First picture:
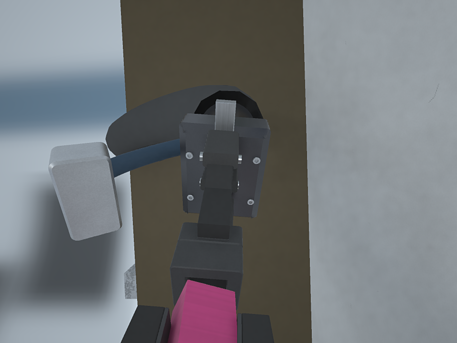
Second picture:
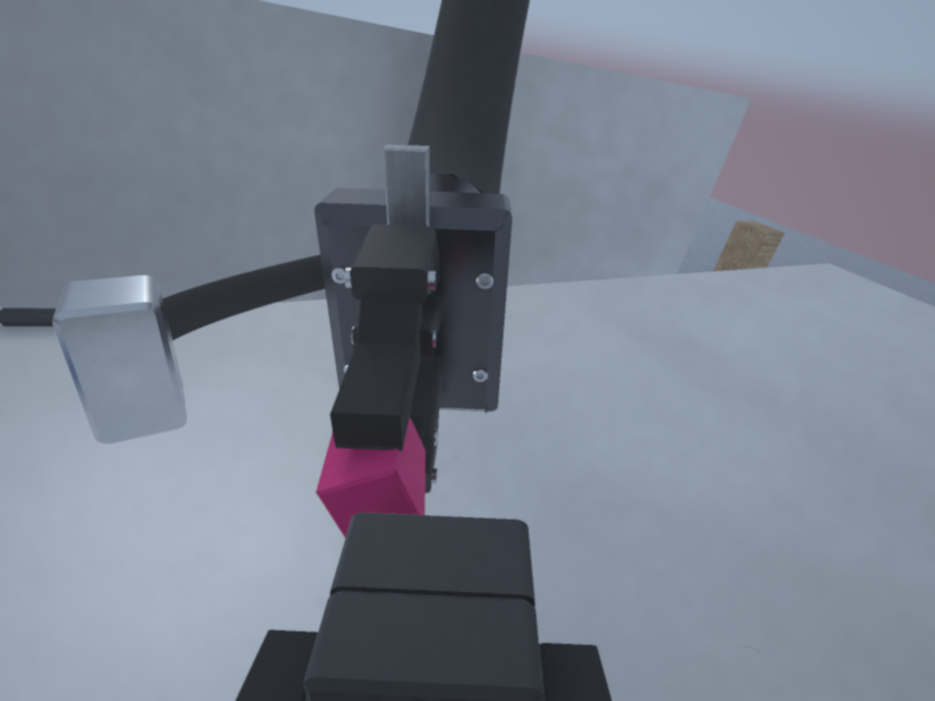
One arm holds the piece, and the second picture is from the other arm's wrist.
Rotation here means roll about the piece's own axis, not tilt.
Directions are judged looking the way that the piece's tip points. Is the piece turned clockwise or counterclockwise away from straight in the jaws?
Clockwise
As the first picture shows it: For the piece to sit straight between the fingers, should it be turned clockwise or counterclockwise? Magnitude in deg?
Counterclockwise, 19°
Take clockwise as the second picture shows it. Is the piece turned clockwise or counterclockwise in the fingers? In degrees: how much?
Counterclockwise, 19°
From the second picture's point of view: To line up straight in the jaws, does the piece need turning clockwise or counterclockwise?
Clockwise
